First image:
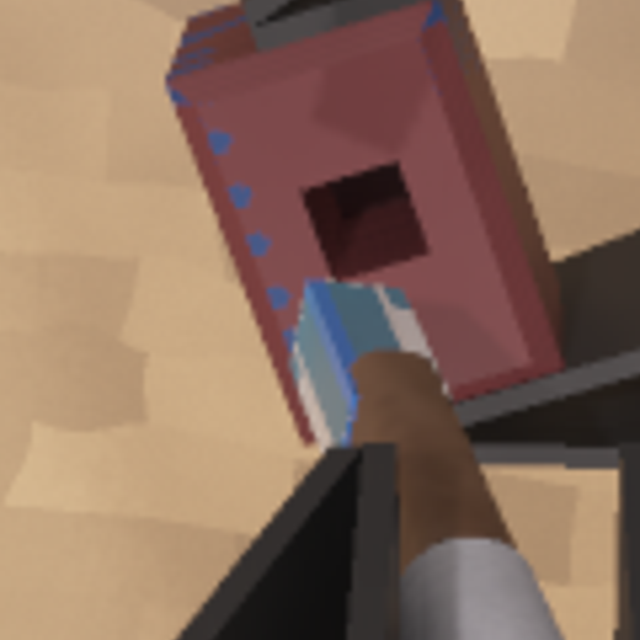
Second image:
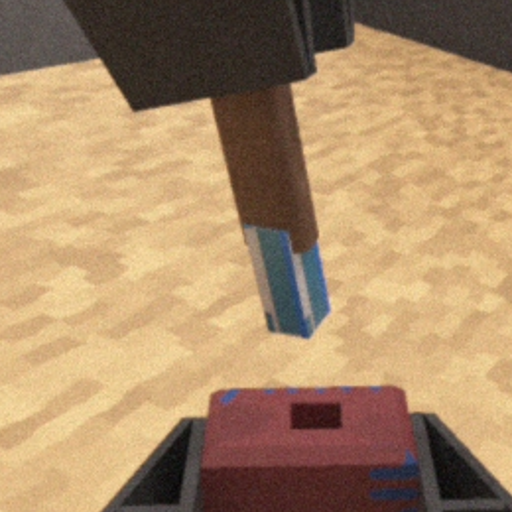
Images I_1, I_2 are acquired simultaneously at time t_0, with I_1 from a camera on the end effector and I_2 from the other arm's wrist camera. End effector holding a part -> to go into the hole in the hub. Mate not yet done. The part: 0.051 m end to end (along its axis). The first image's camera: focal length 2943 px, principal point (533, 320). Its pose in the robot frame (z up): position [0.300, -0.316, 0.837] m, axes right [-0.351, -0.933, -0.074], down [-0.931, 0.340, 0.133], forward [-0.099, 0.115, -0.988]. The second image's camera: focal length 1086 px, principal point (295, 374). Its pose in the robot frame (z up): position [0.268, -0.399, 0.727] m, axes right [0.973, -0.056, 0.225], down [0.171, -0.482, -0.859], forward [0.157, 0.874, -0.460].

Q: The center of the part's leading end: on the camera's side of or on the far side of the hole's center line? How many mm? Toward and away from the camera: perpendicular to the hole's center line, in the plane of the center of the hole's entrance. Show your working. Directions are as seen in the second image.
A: The second image: tip at (299, 322), hole at (315, 415)
The first image: tip at (344, 324), hole at (365, 222)
Let g be the gap along the axis, d the offset away from the second image's camera, and s the offset to the right in the second image
s ≈ -1.7 mm
In the second image it looks 10.8 mm out along the axis: 0.86 g + 0.51 d = 10.8
In the first image it looks -0.4 mm across the axis (right is positive): -0.9 d - 0.44 s = -0.4
Solving: g = 11.8 mm, d = 1.3 mm
So: Far side, 1.3 mm
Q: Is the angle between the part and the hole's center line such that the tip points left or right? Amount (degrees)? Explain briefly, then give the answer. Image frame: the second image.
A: Tip at (299, 322)
20 mm back along its center line: (266, 170)
If it were straight, that would be at (295, 154)
The difference has a component of 28.7 px left
At about 9.47 px/mm, that's 28.7 / 9.47 = 3.0 mm
Its rear end leans asin(3.0 / 20) = 9° that way, so its tip points right
So: Right, 9°
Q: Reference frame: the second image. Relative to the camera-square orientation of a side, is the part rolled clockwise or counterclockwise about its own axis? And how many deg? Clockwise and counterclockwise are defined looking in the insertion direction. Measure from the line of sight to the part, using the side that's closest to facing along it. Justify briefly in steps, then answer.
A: Across its tip, its midline runs from (279, 318) to (320, 326)
Square to the camera, that would run from (276, 327) to (322, 317)
So it's rolled about 36° clockwise
So: Clockwise, 36°
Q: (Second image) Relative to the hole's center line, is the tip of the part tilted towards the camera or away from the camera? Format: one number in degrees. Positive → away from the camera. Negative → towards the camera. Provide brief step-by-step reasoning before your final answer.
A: If it were straight, the part would be seen about 64° from end-on
It's seen about 54° from end-on
Its rear end leans 64 - 54 = 10° towards the camera, so its tip points away from the camera
So: 10
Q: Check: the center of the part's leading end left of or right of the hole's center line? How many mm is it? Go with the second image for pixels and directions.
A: Left, 1.7 mm
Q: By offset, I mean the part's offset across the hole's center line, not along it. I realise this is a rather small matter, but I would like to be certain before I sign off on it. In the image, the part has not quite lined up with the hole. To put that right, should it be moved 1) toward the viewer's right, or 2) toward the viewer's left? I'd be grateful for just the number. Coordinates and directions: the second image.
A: 1
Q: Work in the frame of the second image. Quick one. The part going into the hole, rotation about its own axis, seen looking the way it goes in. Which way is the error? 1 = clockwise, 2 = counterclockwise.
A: 1
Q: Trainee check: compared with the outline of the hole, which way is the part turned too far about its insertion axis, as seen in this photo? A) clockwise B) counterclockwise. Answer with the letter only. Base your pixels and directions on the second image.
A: A
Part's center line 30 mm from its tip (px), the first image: (456, 598)
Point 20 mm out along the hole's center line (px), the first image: (349, 345)
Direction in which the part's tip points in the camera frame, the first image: [-0.23, -0.43, 0.87]
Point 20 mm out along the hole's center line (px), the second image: (313, 261)
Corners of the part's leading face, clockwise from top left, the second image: (290, 305), (331, 312), (309, 340), (268, 332)
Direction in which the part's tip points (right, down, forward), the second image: [0.17, 0.76, 0.63]
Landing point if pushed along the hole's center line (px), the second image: (301, 410)
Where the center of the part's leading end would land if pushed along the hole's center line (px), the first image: (354, 253)
